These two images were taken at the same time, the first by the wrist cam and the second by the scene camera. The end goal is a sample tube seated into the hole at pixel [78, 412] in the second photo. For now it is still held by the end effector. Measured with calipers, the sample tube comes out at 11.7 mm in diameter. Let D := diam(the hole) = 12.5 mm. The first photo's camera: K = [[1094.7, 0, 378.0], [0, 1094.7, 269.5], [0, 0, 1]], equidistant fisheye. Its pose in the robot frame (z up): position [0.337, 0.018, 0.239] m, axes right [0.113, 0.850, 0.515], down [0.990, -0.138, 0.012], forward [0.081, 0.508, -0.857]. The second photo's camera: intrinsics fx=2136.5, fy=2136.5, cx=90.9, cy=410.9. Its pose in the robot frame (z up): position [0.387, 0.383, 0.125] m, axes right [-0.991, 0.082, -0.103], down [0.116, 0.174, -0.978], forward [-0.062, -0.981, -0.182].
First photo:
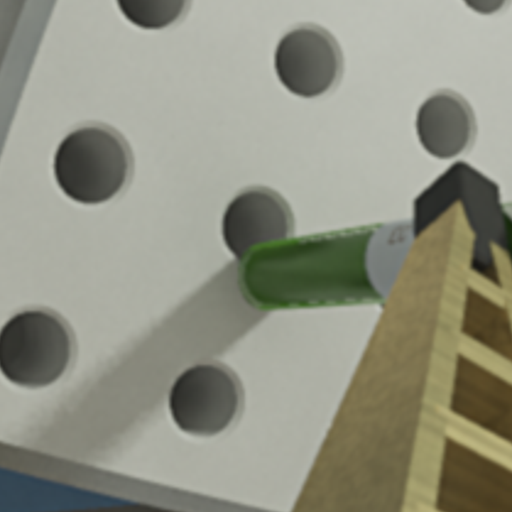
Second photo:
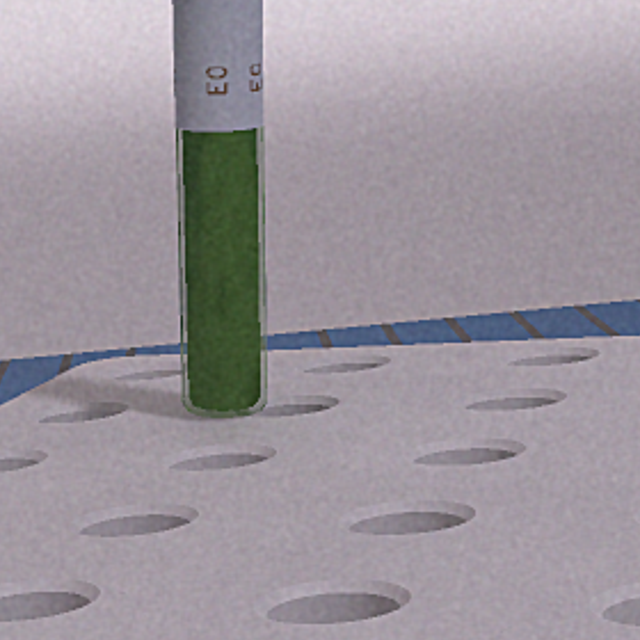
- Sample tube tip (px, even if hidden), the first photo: (264, 276)
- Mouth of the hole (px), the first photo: (206, 402)
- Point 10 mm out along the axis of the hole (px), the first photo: (229, 409)
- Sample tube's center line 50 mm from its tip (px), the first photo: (450, 255)
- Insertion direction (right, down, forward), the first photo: [-0.51, -0.01, 0.86]
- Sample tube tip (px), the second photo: (224, 408)
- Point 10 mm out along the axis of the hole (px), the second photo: (71, 343)
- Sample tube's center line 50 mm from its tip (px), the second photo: (217, 40)
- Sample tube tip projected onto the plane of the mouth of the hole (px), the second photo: (225, 413)
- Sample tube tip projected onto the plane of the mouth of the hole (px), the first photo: (263, 276)
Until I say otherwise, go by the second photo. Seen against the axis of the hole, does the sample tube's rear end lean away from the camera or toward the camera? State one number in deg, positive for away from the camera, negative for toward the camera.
-5
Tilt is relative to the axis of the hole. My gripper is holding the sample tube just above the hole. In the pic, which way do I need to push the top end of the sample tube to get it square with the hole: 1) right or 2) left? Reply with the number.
2
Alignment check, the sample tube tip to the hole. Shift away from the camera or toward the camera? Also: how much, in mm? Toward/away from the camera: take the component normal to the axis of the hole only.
Away, 11.6 mm
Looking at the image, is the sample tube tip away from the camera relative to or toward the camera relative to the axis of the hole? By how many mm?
Toward, 11.6 mm
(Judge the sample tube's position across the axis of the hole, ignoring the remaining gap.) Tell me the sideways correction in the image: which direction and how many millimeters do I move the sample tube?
Left, 20.5 mm
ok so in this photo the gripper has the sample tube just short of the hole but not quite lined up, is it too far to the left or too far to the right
too far to the right
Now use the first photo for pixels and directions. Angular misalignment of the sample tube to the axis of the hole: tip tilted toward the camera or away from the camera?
Toward
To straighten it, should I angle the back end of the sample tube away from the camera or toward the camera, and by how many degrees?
Toward the camera, 4 degrees
